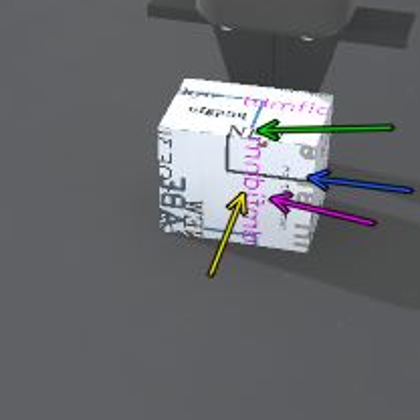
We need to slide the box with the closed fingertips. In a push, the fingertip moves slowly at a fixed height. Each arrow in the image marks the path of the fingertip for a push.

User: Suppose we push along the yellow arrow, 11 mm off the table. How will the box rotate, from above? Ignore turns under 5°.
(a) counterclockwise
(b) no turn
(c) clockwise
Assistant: b
